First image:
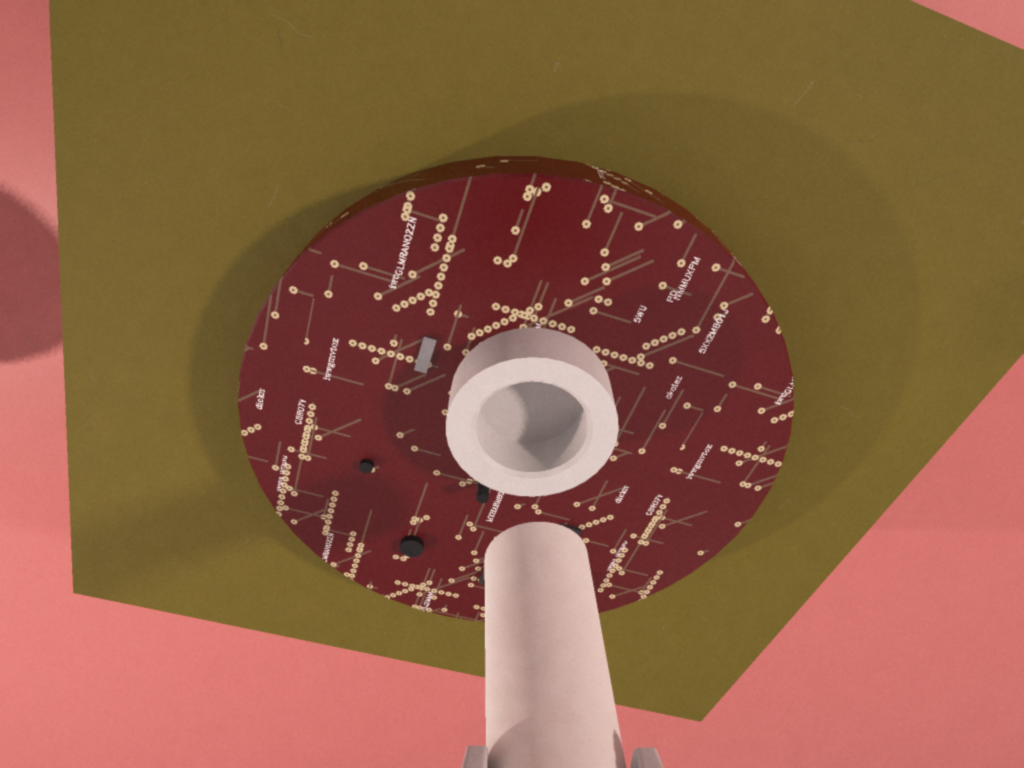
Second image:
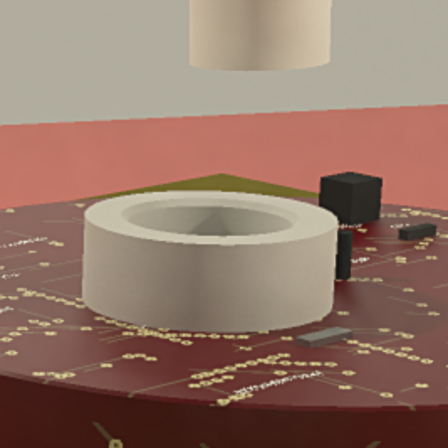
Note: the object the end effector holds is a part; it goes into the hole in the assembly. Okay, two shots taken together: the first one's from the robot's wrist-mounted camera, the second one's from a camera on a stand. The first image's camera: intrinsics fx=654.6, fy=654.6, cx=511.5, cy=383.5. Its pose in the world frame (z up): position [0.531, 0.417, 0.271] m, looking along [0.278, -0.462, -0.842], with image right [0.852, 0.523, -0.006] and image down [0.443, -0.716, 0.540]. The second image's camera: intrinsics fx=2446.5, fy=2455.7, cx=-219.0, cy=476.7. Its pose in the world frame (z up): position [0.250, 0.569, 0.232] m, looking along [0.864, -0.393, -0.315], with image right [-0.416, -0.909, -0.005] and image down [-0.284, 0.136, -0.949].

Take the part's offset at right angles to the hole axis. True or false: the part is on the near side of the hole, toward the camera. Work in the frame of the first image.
False

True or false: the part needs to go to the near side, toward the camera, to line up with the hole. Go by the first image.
True

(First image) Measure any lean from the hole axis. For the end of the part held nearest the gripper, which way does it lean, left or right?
right

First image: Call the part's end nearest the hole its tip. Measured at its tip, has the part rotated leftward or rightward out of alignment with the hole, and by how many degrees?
Leftward, 3°

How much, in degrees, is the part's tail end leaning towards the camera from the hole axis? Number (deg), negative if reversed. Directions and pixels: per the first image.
0

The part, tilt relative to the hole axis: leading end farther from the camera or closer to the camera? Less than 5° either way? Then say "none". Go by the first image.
none
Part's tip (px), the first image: (536, 559)
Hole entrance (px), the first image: (531, 431)
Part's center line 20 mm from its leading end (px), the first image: (543, 635)
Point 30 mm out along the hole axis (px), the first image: (534, 521)
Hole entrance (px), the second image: (210, 216)
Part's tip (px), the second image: (259, 61)
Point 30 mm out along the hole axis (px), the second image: (219, 33)
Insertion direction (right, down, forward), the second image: [0.01, 0.95, 0.32]
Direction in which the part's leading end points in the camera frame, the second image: [0.04, 0.96, 0.29]
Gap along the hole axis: 23.0 mm
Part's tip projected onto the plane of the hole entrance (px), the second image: (251, 196)
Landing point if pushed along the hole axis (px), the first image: (533, 490)

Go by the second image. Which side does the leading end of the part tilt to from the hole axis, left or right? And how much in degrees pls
2° right

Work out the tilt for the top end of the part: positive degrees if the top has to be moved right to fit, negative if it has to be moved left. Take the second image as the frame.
+2°
